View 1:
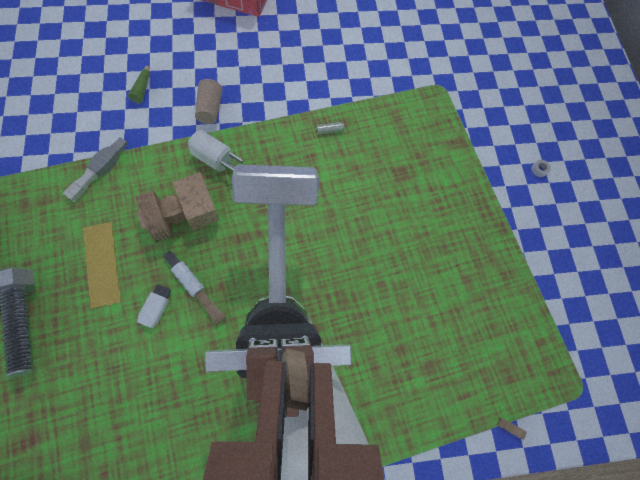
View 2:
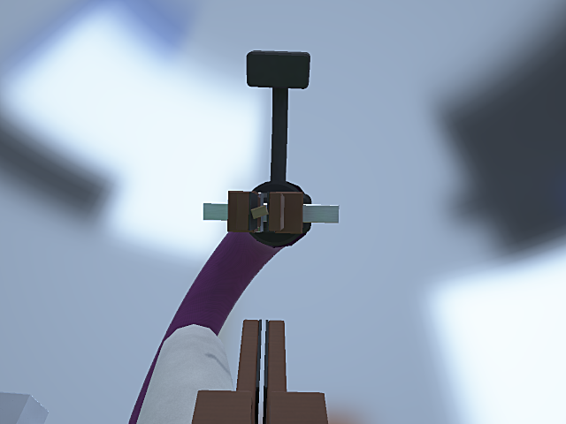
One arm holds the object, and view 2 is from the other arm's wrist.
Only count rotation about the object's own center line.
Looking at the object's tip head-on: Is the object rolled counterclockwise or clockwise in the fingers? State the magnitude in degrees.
counterclockwise, 20.2 deg
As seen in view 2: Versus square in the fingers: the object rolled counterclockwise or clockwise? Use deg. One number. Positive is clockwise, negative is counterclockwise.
-20.2
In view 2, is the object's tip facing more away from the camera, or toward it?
toward
